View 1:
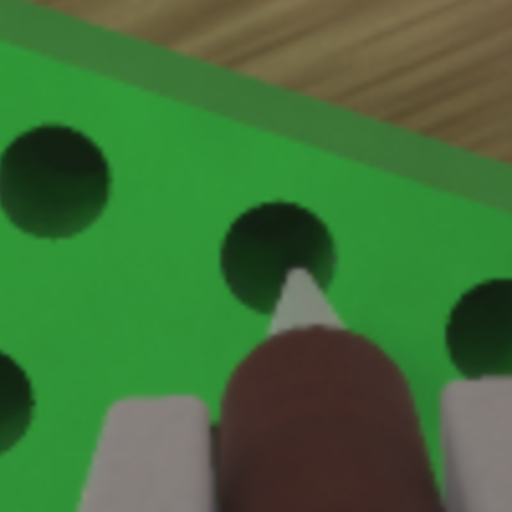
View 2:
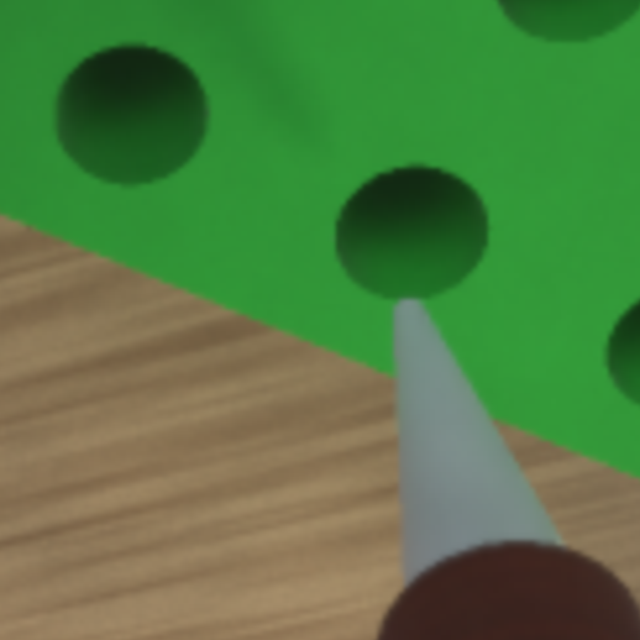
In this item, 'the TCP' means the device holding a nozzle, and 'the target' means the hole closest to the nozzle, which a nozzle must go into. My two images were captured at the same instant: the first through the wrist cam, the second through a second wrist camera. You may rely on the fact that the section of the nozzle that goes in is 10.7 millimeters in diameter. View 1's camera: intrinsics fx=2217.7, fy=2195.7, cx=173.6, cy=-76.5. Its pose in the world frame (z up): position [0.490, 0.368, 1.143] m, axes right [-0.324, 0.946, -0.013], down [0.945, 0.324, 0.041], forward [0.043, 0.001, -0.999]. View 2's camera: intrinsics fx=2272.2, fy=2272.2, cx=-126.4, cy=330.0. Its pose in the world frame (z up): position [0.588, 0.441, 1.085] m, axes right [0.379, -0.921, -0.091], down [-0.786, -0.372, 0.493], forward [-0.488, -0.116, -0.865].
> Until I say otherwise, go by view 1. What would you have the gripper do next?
Swing the nozzle's tail end 3° toward the top of the picture, pivoting on its tip. Move the nozzle 0.15 cm left. Then slide it straight in.
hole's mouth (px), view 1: [278, 258]
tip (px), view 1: [298, 280]
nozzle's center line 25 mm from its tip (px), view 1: [309, 358]
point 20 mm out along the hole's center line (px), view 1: [286, 303]
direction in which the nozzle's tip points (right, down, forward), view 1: [0.02, -0.09, 1.00]
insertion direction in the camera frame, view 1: [0.01, -0.04, 1.00]
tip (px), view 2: [408, 311]
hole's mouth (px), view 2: [411, 234]
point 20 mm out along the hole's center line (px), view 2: [445, 373]
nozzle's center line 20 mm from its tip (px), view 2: [451, 457]
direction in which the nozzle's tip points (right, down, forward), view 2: [0.08, -0.45, 0.89]
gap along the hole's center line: 1.15 cm
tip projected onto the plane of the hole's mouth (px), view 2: [391, 235]
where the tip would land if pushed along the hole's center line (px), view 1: [293, 256]

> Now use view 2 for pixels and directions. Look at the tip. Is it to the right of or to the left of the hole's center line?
left

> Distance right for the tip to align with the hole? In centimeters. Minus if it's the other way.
0.14
